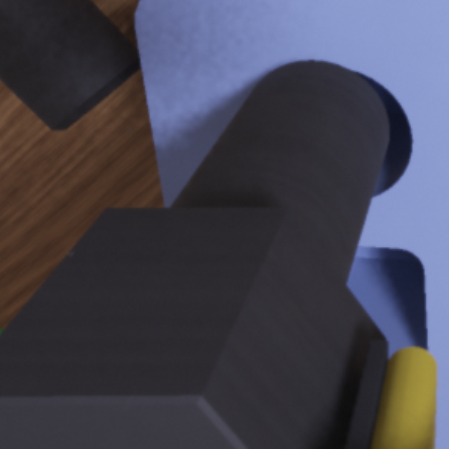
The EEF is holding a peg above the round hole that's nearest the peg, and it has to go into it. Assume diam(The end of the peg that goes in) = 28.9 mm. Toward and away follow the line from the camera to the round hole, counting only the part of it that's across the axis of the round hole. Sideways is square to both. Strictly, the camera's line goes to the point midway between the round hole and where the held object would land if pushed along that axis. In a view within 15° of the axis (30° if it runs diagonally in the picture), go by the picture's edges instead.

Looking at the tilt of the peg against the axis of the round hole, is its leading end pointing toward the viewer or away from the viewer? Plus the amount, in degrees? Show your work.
Leading end at [318, 124]
50 mm back along its center line: [255, 254]
If it were straight, that would be at [220, 261]
The difference has a component of 23.3 px toward the viewer
At about 5.3 px/mm, that's 23.3 / 5.3 = 4.4 mm
Its back end leans asin(4.4 / 50) = 5° that way, so its leading end points away from the viewer
Final answer: Away, 5°
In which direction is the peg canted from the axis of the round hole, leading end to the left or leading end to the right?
Left
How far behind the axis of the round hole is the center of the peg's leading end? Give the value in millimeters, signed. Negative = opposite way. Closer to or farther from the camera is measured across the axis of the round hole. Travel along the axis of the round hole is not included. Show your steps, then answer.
Leading end at [318, 124], round hole at [339, 136]
Gap along the axis ≈ 1.6 mm
Pushed straight in, it lands at [321, 120]
Its miss has a component of 3.4 px toward the viewer
Scale that way ≈ 4.28 px/mm
Offset = 3.4 / 4.28 = 0.8 mm
Final answer: -0.8
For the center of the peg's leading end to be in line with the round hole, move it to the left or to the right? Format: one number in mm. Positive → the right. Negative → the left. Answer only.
4.8
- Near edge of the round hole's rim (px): [377, 81]
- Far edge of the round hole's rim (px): [303, 188]
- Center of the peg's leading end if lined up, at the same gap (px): [337, 139]
